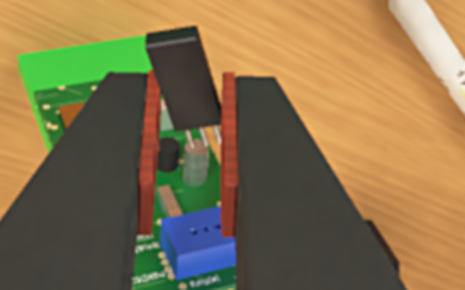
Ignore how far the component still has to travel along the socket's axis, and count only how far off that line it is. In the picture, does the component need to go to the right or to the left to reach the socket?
It needs to go to the right.
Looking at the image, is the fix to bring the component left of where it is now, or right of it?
The fix is to bring it right.
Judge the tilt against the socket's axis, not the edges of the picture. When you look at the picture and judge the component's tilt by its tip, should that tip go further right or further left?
The tip should go further left.
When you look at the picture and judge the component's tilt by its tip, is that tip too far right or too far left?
The tip is too far right.
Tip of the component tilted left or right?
Right
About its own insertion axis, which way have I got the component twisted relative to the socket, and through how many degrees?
Clockwise, through 21 degrees.
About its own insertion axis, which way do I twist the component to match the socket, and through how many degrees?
Counterclockwise, through 21 degrees.
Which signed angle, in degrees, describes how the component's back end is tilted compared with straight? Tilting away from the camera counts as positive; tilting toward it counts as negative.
-8°
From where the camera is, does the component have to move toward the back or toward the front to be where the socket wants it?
back
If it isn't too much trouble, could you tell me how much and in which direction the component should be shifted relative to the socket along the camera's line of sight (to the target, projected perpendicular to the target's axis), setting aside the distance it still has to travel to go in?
5 mm away from the camera
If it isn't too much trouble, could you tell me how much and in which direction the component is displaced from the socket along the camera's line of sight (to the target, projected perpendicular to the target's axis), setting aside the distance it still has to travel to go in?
5 mm toward the camera
